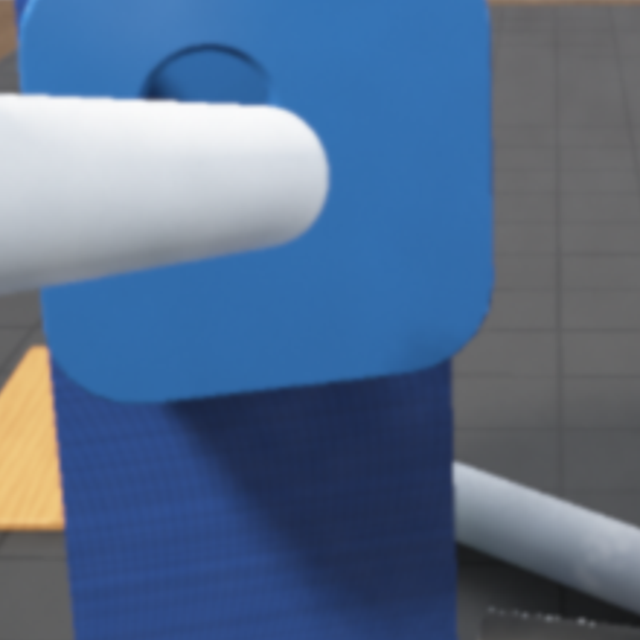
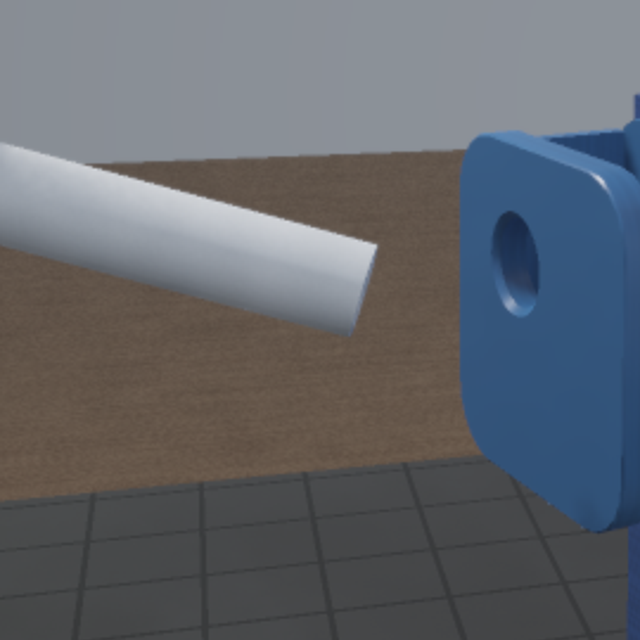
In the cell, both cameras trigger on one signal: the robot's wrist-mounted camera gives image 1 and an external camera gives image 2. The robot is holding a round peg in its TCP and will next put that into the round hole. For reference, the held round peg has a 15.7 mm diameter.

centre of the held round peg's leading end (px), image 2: [363, 291]
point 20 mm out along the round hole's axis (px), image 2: [408, 279]
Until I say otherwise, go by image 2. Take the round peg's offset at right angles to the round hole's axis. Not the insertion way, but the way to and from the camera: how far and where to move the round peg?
3.7 mm farther from the camera
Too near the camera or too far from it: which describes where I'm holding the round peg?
Too near the camera.
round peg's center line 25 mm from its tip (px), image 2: [212, 250]
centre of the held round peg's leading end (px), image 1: [262, 177]
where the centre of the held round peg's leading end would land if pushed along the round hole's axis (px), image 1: [238, 110]
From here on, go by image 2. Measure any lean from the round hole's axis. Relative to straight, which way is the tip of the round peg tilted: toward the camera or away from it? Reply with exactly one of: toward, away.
toward
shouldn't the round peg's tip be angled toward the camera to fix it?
no
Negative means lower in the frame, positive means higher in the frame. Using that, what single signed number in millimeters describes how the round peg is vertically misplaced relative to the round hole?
-0.9 mm
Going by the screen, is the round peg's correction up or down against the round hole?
The correction is up on the screen.
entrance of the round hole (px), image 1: [208, 113]
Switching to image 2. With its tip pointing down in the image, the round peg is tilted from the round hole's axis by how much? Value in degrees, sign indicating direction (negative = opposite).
24
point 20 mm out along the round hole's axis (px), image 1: [221, 157]
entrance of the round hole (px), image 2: [514, 263]
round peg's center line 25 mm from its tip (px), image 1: [159, 184]
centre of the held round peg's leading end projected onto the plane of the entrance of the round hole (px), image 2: [524, 267]
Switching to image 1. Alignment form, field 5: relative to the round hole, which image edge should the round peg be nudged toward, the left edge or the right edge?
Left edge
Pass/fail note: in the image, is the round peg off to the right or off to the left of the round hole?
Off to the right
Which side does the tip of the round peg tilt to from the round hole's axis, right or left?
right
